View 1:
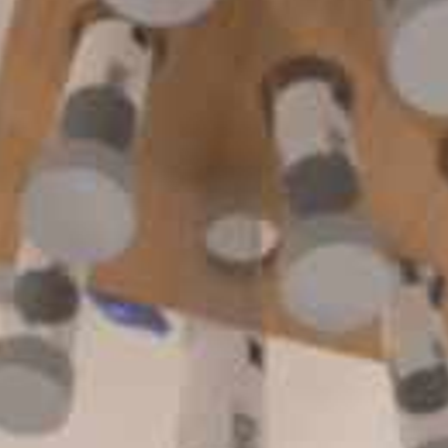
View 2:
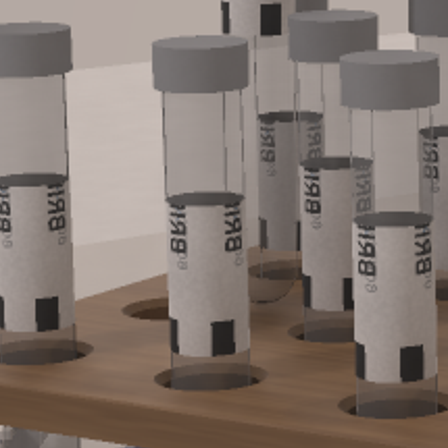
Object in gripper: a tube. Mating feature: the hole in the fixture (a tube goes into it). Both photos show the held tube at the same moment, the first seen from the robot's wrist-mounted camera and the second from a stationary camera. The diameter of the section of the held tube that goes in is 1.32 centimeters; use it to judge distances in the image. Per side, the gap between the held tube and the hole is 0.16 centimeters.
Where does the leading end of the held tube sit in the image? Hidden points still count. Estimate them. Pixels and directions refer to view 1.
[223, 189]

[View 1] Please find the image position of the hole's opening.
[241, 250]

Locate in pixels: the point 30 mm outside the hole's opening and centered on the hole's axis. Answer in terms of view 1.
[244, 346]

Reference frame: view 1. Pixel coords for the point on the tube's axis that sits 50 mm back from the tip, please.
[223, 357]

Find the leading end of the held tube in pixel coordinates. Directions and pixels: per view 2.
[262, 302]

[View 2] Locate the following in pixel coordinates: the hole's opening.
[173, 308]

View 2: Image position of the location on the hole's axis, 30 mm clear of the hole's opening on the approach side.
[168, 150]

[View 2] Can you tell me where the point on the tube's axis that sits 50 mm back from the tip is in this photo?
[258, 37]

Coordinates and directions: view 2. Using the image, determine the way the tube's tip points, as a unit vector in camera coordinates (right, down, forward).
[-0.01, 0.98, 0.18]

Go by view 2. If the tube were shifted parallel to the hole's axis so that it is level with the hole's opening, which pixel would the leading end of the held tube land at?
[262, 306]

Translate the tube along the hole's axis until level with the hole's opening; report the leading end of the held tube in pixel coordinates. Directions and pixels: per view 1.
[223, 187]

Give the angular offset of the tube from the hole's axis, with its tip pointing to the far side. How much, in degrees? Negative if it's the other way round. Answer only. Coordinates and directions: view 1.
0.9

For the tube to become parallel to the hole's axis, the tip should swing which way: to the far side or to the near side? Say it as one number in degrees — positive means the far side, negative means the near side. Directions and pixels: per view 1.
-0.9

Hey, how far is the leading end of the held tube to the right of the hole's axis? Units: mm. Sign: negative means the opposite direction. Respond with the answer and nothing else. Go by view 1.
-3.5

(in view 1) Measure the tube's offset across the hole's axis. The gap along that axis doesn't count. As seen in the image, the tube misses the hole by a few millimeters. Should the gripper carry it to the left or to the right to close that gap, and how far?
To the right, 3.5 mm

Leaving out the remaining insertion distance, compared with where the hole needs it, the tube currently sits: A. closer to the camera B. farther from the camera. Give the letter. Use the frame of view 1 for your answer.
A

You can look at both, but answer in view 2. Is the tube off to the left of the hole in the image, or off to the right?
It's off to the right.
